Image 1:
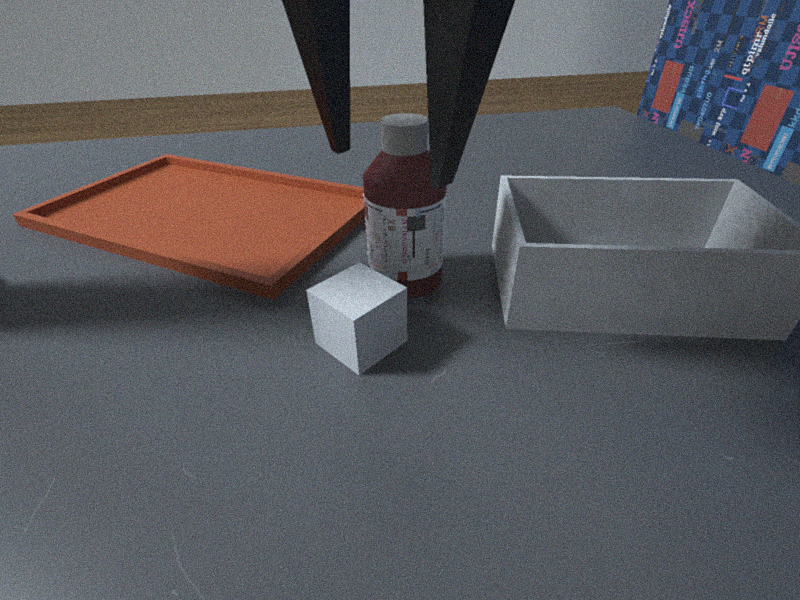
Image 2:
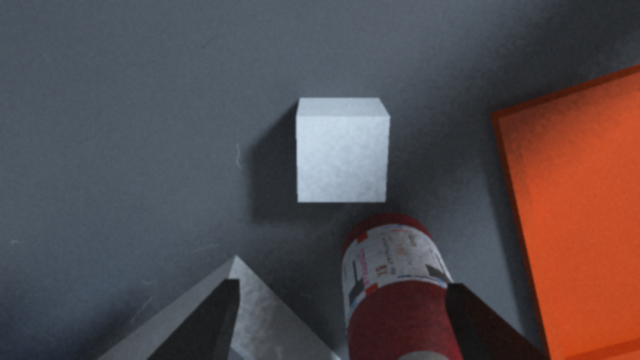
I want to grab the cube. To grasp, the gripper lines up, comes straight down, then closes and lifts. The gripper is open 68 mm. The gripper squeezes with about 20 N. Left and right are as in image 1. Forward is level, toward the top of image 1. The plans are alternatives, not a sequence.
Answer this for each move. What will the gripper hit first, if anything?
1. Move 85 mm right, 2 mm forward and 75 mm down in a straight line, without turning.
The bottle
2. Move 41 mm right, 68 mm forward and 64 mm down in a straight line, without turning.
The bottle
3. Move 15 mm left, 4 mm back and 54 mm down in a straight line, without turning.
Nothing
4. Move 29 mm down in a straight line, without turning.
Nothing
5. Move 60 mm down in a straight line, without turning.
Nothing
